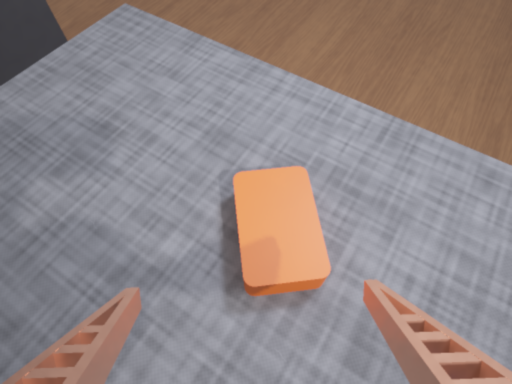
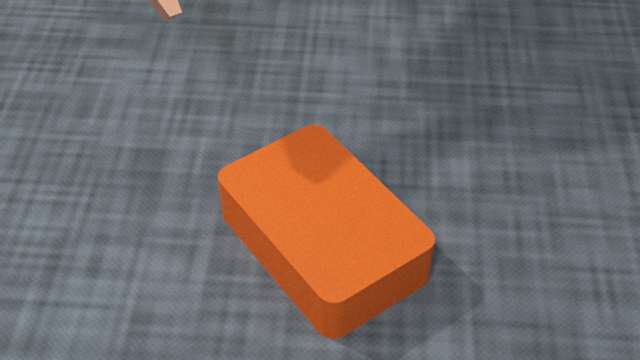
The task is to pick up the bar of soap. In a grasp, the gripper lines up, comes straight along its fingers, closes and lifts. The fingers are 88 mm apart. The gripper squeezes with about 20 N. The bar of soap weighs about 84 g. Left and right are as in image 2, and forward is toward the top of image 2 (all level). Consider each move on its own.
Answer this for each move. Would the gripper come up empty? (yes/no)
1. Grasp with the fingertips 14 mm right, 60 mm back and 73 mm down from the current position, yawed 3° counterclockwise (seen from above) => no
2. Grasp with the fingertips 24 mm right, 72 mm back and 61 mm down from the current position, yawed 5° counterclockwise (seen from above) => no
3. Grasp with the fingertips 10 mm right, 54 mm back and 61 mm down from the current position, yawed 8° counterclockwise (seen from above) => yes
